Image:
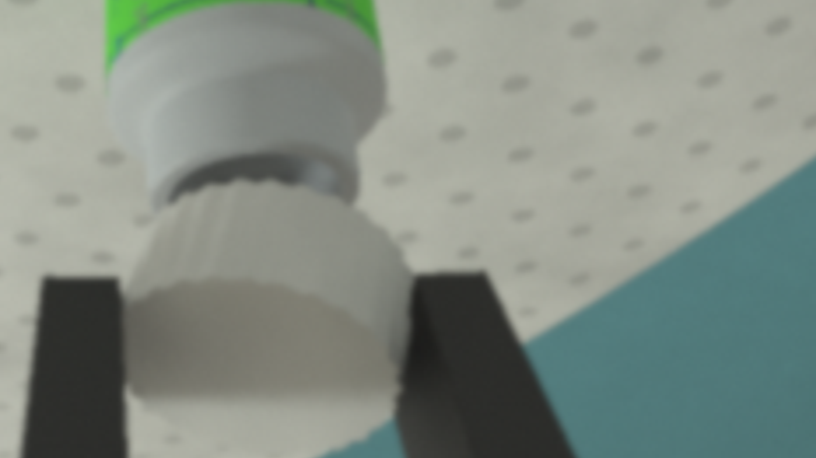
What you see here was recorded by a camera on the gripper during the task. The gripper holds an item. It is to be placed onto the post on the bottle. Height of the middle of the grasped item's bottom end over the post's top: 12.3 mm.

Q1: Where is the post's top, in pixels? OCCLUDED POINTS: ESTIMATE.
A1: (255, 199)
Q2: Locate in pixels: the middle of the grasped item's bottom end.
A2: (275, 278)
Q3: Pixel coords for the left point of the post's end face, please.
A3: (153, 208)
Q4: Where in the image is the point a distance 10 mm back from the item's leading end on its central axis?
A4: (260, 343)
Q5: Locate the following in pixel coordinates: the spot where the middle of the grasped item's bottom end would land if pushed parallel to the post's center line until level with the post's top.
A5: (268, 190)
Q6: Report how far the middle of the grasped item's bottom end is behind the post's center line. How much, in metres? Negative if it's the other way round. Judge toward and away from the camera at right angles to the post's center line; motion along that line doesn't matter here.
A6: -0.002
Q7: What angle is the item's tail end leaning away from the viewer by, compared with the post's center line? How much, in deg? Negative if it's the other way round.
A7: -15
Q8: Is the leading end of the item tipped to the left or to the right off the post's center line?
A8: Right
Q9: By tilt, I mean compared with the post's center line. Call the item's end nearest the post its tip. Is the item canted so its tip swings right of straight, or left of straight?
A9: Right
